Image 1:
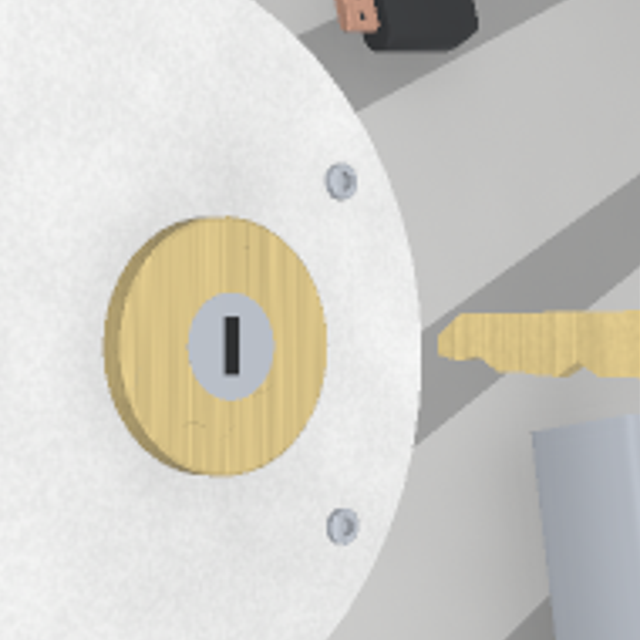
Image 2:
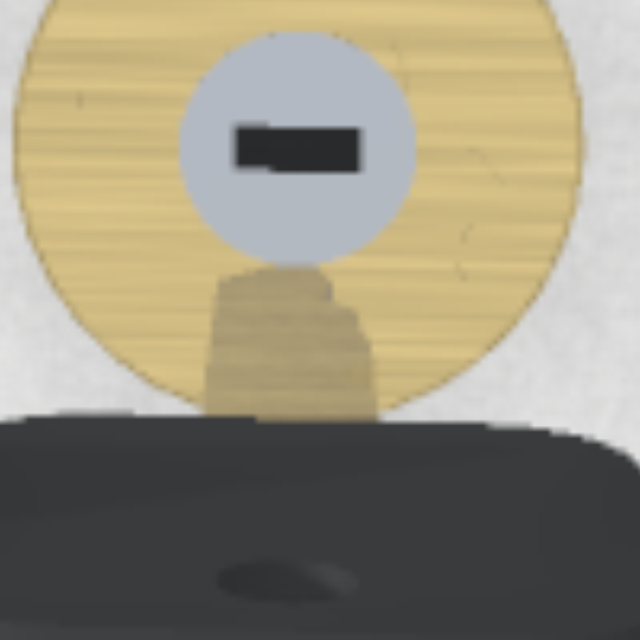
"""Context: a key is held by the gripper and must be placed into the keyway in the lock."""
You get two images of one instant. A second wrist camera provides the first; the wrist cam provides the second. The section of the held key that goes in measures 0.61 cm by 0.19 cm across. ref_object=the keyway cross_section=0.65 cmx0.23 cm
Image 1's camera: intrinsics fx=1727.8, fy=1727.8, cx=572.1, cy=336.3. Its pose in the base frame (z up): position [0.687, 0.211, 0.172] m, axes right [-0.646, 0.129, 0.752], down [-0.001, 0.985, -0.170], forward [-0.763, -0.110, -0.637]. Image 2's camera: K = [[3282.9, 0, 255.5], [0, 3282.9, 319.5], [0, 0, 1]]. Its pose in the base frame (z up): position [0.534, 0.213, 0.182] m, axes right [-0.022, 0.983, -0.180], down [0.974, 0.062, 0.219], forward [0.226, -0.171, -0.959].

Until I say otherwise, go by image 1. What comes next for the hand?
It's lined up and straight, so push it straight in.
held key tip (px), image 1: (444, 345)
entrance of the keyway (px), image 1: (231, 346)
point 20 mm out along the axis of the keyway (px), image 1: (353, 345)
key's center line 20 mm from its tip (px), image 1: (599, 344)
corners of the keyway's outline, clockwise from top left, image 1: (223, 317), (239, 317), (239, 375), (223, 375)
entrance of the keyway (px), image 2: (297, 149)
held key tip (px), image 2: (294, 289)
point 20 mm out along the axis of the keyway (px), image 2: (295, 227)
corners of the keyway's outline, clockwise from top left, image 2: (234, 125), (362, 128), (361, 173), (233, 170)
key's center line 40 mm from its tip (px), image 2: (286, 588)
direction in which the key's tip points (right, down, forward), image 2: [0.02, -0.23, 0.97]
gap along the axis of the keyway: 33 mm
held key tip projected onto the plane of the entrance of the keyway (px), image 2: (297, 147)
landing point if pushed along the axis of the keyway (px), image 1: (232, 346)
